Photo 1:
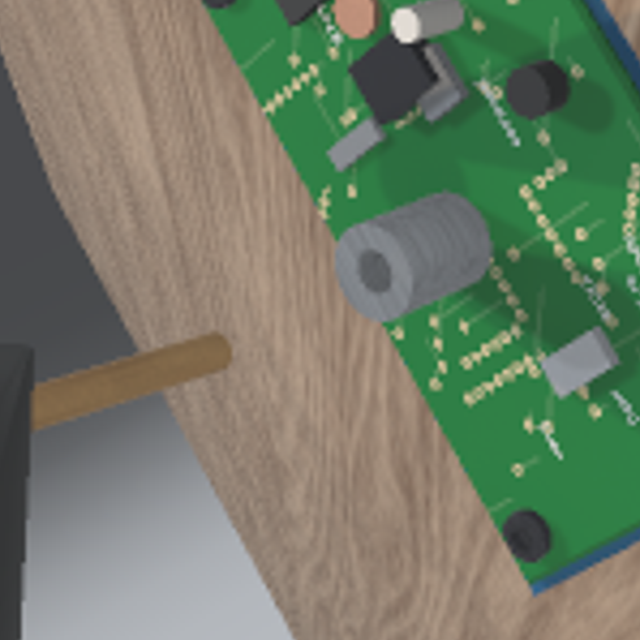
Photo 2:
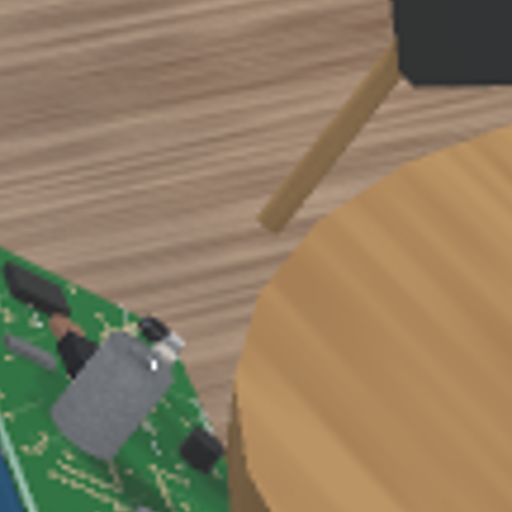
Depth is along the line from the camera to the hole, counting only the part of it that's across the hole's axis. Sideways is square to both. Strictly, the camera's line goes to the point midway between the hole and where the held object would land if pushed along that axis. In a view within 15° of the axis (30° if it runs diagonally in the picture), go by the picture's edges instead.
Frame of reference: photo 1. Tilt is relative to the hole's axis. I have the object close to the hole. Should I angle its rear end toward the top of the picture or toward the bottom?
Bottom
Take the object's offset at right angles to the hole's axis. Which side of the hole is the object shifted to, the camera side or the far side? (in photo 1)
The camera side, 2.0 mm.
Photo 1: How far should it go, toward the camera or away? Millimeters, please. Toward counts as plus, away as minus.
-2.0 mm
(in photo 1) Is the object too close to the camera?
Yes.
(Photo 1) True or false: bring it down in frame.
False
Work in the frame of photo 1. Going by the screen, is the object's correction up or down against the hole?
The correction is up on the screen.
